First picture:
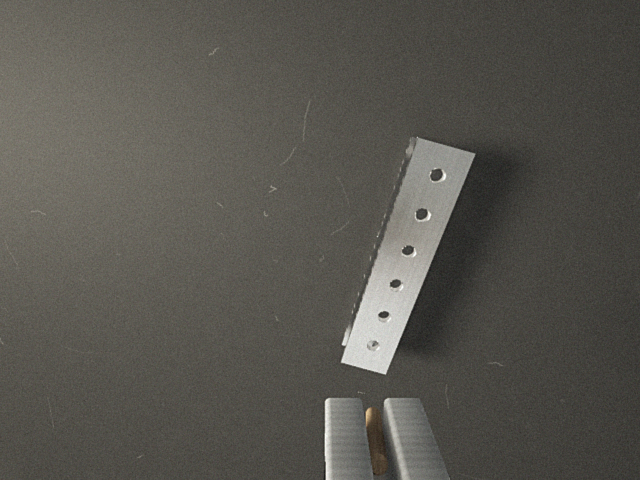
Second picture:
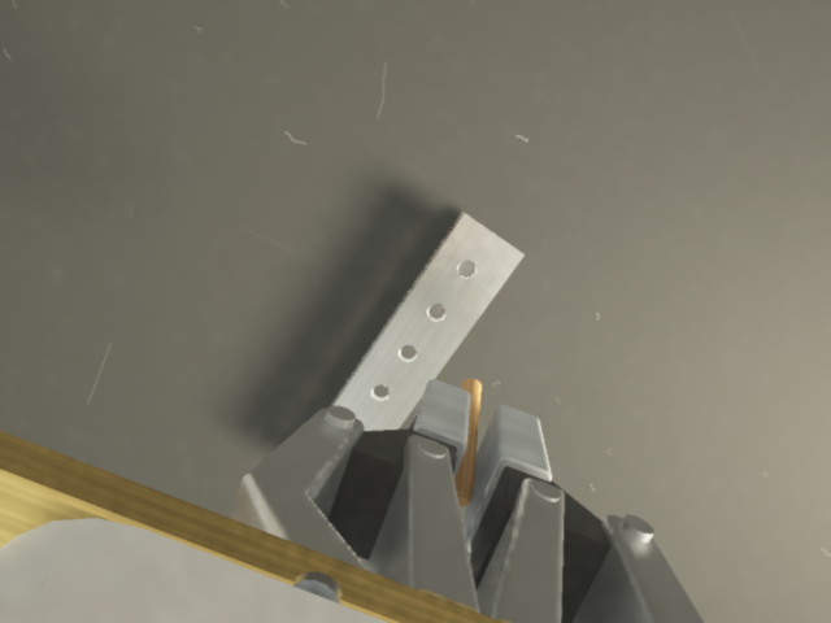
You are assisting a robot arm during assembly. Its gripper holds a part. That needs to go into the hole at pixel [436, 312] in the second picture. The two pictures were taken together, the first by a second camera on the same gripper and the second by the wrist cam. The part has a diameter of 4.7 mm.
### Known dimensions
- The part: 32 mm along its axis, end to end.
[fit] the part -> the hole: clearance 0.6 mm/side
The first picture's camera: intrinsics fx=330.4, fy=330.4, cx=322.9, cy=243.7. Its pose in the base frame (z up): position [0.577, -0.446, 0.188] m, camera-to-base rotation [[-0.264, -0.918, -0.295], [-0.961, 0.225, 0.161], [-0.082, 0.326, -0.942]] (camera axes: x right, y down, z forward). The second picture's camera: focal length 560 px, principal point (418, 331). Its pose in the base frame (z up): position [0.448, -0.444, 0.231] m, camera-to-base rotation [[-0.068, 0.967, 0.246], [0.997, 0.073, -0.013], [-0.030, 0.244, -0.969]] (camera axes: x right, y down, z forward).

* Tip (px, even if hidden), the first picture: (373, 414)
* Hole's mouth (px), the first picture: (384, 316)
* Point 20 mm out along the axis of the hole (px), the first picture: (388, 341)
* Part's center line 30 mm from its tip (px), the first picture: (377, 461)
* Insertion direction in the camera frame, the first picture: [0.08, -0.33, 0.94]
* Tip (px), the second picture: (471, 383)
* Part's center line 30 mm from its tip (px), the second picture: (461, 492)
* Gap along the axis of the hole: 60.7 mm
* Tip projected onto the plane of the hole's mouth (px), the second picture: (460, 324)
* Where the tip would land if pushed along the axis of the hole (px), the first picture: (365, 314)
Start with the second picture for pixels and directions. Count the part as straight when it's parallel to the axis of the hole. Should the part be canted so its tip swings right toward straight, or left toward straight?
Left
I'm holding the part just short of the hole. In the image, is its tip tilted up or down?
Up
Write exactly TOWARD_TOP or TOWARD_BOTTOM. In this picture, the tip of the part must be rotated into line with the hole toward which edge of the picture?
TOWARD_BOTTOM
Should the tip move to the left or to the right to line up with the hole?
Left
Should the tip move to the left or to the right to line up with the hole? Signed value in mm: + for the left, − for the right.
+8.2
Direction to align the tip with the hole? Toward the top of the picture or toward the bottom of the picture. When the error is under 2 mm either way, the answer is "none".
Up
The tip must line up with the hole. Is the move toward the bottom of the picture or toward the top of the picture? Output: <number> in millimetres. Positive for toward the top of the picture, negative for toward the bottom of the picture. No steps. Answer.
+4.0
